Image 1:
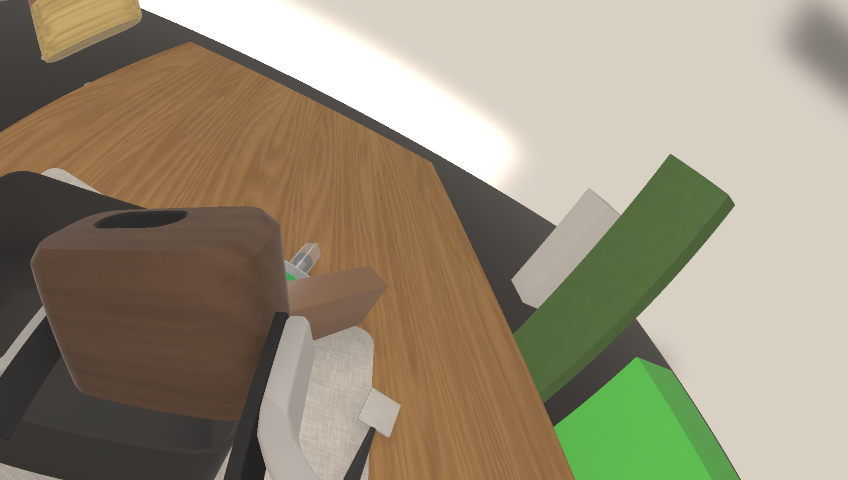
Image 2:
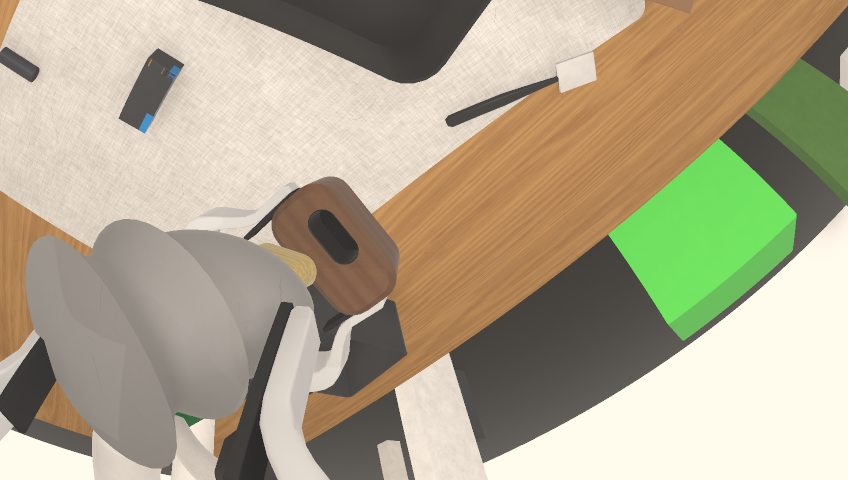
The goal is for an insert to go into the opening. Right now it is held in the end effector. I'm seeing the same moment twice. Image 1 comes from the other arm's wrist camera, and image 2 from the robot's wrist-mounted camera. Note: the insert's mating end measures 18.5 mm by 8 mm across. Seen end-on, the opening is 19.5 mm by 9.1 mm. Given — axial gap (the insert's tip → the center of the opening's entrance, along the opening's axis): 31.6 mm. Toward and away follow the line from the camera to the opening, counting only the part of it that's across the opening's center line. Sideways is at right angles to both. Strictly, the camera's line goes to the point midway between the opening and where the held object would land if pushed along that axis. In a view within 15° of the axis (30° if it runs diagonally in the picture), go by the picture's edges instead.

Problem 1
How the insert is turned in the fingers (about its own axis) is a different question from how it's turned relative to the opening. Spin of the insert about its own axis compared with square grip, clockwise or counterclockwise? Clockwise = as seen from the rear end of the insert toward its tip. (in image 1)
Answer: Clockwise
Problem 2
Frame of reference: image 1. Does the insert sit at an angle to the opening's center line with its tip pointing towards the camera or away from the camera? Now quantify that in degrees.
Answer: Away, 0.2 degrees
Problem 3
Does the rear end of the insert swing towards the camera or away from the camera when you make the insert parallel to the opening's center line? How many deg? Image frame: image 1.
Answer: Away, 0.2 degrees
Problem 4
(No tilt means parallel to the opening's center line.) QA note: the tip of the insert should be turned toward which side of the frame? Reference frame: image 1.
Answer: Left
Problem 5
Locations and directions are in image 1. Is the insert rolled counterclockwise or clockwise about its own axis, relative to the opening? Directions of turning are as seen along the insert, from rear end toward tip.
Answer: Counterclockwise
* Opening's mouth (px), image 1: [138, 219]
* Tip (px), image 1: [93, 40]
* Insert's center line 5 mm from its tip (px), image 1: [86, 13]
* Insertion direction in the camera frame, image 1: [-0.02, 0.94, 0.35]
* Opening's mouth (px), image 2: [333, 237]
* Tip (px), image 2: [286, 263]
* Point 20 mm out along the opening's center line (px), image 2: [318, 254]
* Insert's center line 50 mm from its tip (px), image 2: [117, 337]
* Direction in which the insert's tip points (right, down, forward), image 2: [0.27, -0.19, 0.94]
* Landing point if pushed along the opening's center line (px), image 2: [316, 233]
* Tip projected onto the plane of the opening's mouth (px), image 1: [109, 225]
